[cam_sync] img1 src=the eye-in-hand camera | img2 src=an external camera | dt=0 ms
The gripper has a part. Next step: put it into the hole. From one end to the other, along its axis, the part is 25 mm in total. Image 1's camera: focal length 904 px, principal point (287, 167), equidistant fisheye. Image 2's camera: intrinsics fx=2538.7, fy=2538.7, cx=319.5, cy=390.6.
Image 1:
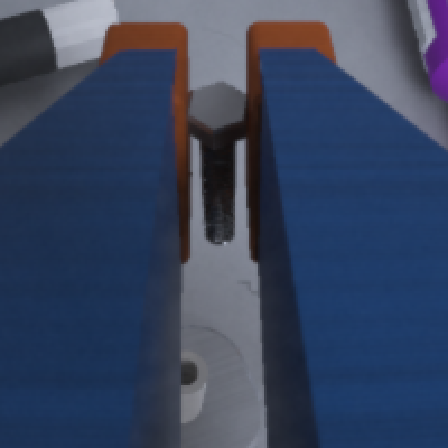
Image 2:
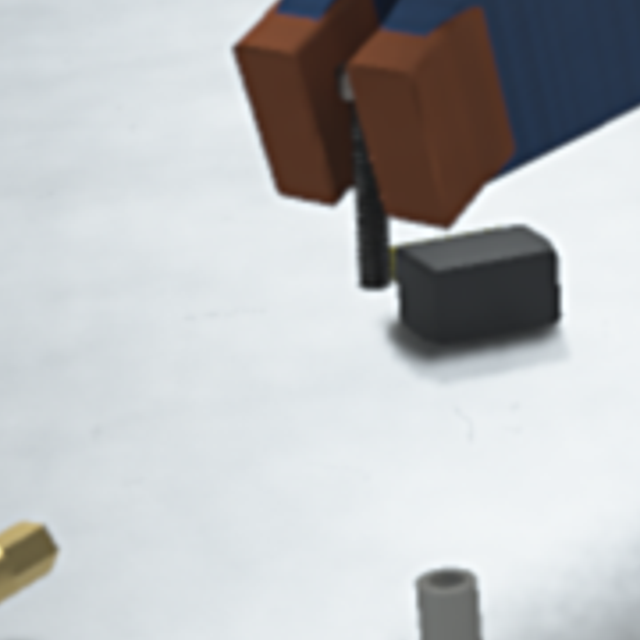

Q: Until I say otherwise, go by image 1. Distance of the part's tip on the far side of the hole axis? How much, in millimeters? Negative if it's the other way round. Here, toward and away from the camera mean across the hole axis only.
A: 5.7
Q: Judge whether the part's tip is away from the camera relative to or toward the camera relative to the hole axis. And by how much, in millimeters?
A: 5.7 mm away
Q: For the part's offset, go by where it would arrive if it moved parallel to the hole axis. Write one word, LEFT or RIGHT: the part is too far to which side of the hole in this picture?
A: RIGHT
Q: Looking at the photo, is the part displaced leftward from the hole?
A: No
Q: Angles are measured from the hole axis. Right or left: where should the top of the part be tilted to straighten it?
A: right
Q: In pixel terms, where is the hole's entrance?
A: (184, 372)
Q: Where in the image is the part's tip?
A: (219, 232)
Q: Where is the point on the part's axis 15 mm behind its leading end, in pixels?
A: (218, 163)
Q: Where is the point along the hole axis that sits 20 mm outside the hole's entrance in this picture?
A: (190, 325)
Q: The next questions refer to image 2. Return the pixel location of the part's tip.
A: (374, 285)
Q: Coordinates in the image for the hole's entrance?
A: (446, 580)
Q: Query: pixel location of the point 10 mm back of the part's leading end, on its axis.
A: (371, 200)
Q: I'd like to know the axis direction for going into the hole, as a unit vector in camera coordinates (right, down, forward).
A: [0.09, 0.94, 0.33]
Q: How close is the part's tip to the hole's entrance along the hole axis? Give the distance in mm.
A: 37.2 mm
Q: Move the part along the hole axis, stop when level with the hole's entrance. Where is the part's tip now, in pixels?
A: (401, 593)
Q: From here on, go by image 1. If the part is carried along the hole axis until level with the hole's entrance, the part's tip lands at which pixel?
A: (200, 340)
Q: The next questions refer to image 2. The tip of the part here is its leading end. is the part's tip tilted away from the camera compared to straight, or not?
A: yes
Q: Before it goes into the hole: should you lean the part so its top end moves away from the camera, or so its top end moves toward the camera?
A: away
